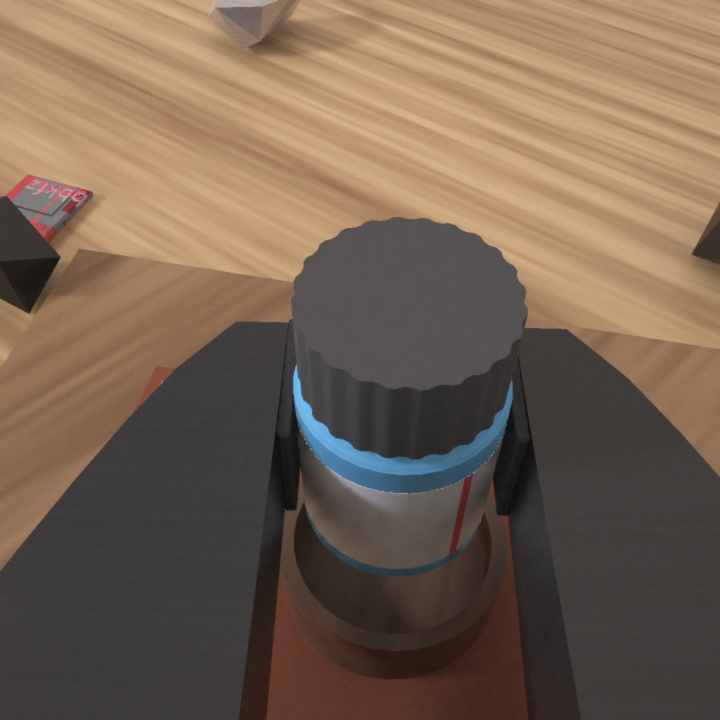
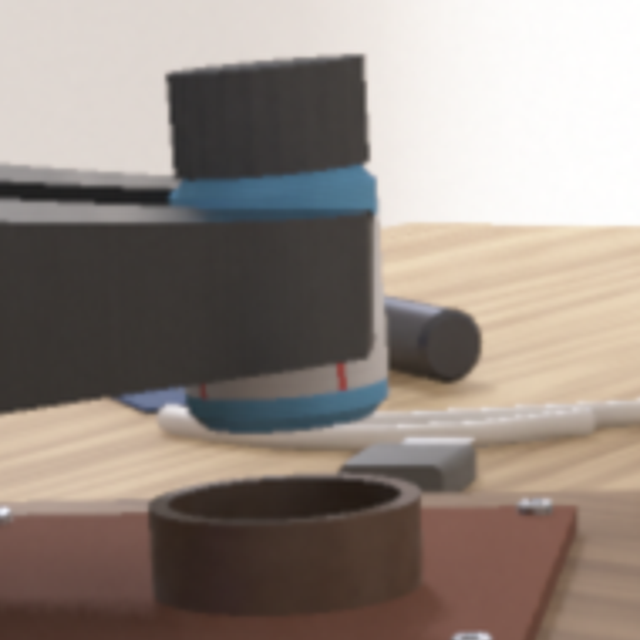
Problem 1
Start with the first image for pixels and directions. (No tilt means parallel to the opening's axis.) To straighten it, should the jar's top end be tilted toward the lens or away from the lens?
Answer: Away from the lens, 2 degrees.
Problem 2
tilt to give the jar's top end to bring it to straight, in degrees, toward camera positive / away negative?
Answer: -2°
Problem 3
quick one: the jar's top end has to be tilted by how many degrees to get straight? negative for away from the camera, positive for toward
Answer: -2°
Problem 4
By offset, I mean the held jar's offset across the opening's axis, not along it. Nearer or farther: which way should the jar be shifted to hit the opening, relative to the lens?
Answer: Nearer
